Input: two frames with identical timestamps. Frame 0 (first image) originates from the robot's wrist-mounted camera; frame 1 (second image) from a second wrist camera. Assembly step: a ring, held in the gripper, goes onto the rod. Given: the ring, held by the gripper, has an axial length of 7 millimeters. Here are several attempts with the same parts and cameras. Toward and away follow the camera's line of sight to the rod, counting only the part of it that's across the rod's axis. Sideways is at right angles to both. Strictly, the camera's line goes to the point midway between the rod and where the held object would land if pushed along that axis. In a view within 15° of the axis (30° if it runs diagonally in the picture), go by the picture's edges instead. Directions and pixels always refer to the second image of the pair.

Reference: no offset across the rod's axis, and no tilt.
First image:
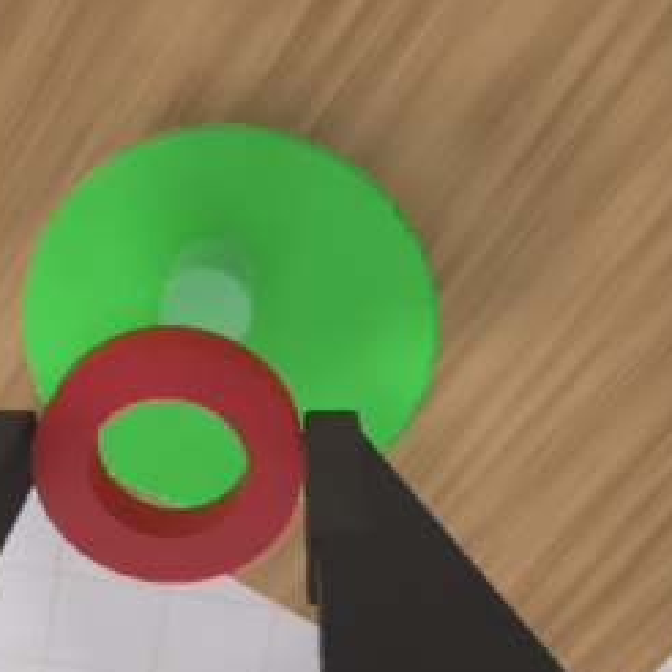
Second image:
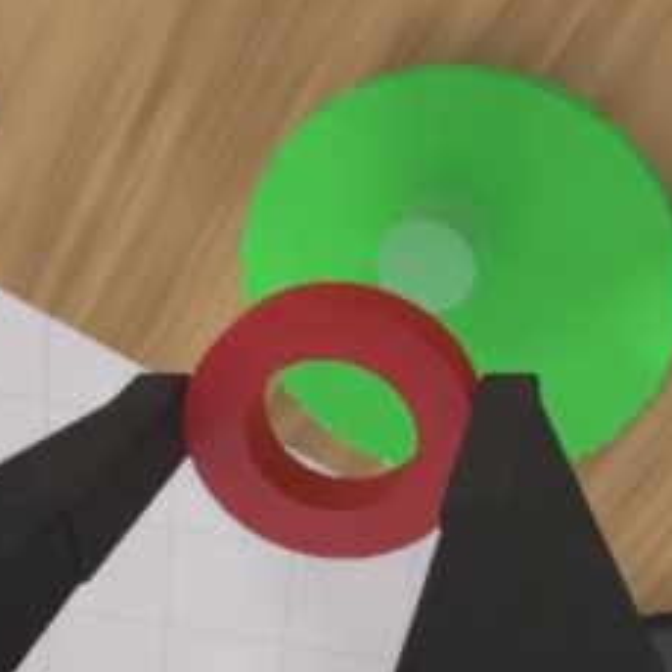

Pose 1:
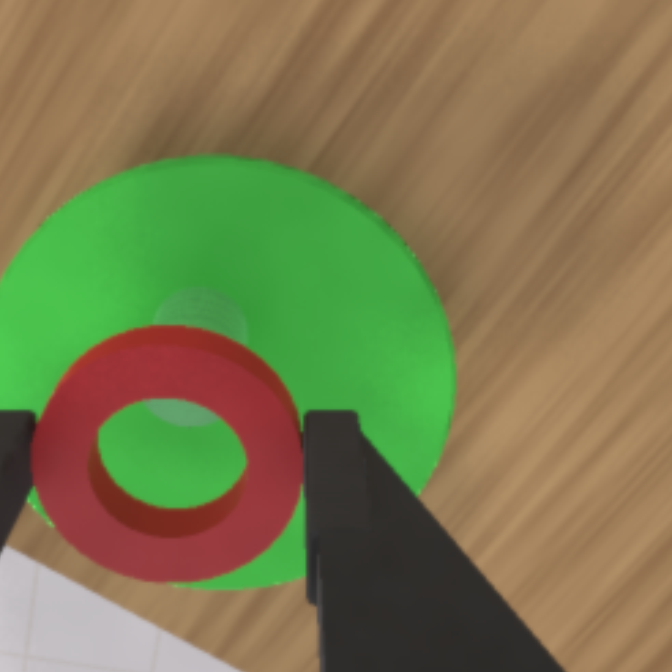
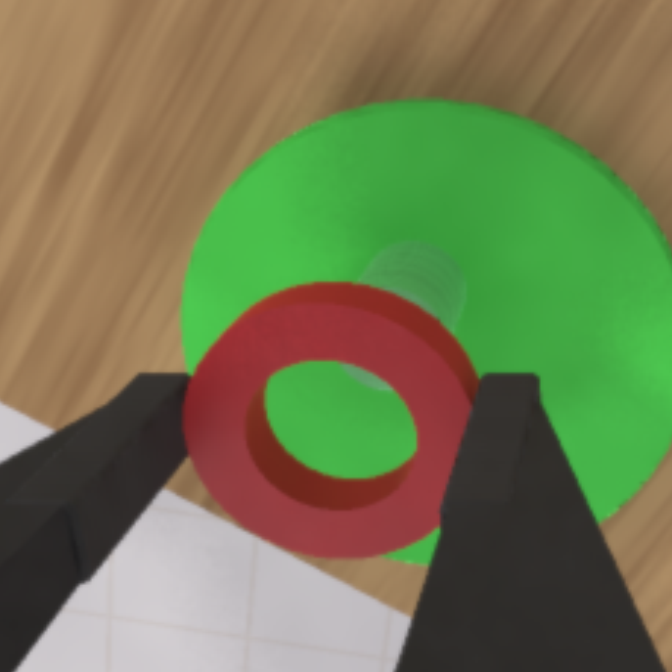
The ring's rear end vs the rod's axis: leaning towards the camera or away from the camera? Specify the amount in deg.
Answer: 0°
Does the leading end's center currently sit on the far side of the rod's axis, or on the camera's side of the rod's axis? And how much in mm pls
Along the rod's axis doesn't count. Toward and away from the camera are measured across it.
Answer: 1.2 mm to the camera's side
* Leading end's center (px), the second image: (347, 408)

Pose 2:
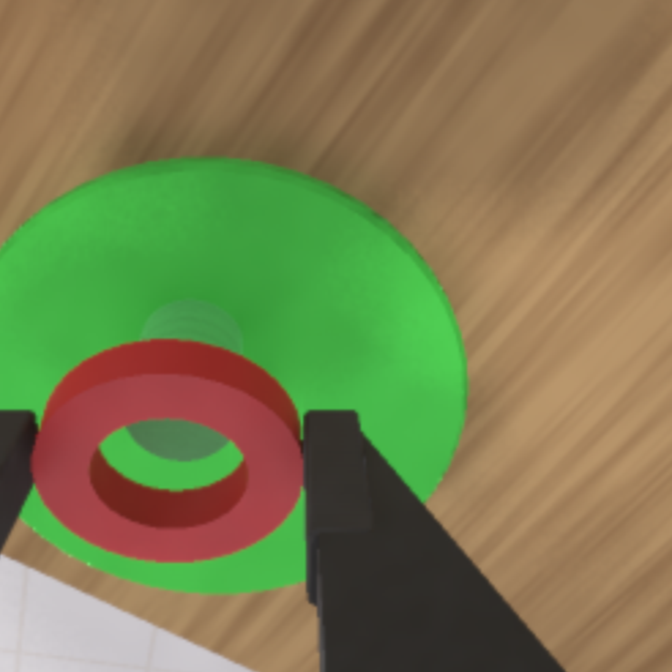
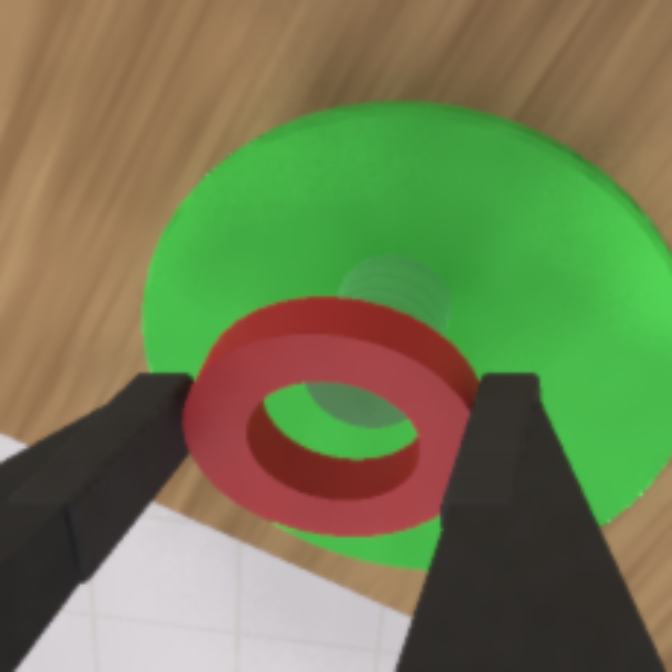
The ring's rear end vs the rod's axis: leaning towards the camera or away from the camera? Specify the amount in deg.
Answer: 7° away
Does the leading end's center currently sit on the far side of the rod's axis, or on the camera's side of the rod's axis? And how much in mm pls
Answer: 2.4 mm to the camera's side
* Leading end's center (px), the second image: (346, 403)
